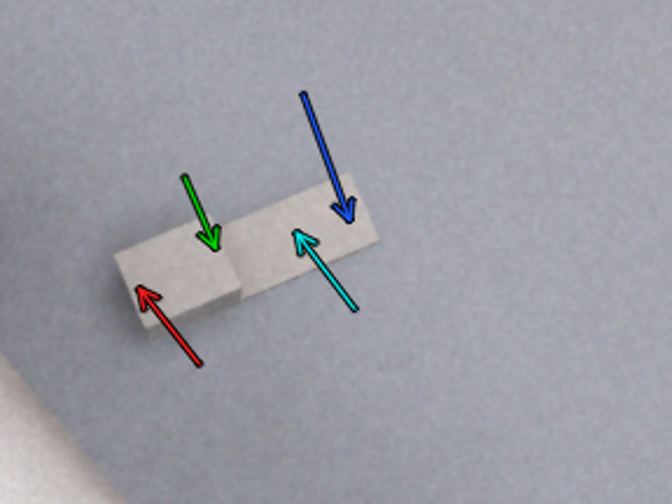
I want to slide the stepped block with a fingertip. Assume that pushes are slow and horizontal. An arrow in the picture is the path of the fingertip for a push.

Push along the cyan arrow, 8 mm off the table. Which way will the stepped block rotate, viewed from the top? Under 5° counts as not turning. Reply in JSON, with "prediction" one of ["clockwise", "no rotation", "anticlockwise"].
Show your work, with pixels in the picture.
The push goes from [355, 309] to [296, 233].
In the picture, it goes mostly up.
The center of mass is at [206, 269]. Projected to the push's height, it's at [207, 274].
The push's line passes right of the center of mass.
Pushing up, right of the center of mass, turns it counterclockwise.
Answer: {"prediction": "anticlockwise"}
